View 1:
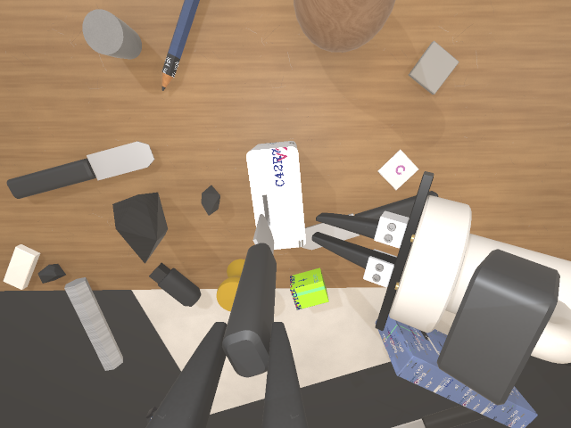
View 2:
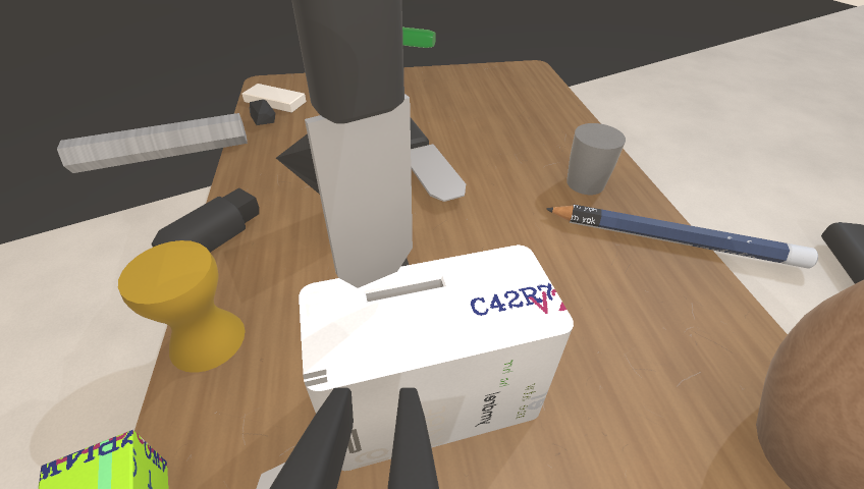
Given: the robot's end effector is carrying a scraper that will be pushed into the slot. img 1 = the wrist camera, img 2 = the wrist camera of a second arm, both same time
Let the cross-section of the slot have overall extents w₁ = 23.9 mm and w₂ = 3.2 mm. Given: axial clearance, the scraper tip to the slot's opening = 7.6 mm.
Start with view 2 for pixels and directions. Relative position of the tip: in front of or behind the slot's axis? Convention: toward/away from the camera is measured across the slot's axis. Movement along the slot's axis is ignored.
in front
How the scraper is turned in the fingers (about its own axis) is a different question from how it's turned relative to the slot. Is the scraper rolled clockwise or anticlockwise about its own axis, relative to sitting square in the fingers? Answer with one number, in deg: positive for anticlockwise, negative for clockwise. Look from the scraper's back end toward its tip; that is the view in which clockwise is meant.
21.0
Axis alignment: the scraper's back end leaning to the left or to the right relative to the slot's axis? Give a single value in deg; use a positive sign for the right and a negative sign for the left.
0.4
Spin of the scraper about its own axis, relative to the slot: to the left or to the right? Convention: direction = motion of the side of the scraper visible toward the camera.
right
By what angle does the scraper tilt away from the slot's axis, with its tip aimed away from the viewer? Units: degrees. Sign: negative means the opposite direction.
1.1
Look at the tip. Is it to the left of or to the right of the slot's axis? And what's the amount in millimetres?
left, 8.0 mm
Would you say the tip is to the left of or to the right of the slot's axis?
left
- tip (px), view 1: [267, 224]
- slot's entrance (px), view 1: [266, 211]
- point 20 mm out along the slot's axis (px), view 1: [264, 219]
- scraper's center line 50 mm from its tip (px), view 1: [263, 253]
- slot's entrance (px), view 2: [405, 288]
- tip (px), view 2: [377, 278]
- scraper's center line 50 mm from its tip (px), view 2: [361, 127]
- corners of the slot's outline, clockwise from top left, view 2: [365, 292], [441, 277], [443, 285], [367, 300]
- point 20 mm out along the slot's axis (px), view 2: [402, 242]
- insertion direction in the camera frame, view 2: [-0.02, 0.73, 0.68]
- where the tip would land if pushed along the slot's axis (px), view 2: [379, 295]
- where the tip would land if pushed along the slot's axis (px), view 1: [268, 221]
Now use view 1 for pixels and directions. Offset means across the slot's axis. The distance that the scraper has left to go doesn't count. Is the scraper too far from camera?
Yes
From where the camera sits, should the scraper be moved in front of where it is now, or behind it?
in front
